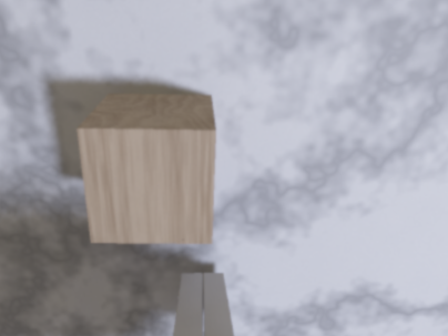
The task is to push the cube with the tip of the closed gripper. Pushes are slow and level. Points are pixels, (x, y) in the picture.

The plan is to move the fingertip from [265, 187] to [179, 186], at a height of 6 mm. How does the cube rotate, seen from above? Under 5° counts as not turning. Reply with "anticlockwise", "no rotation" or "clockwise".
clockwise

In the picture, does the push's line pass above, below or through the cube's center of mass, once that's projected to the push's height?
Below it

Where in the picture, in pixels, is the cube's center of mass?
[156, 162]
